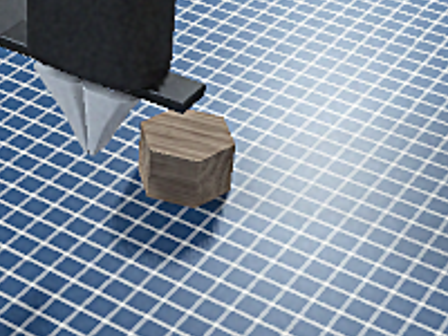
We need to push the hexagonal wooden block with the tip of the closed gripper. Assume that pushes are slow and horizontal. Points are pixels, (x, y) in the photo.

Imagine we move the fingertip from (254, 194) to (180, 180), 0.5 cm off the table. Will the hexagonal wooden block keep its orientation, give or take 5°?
No
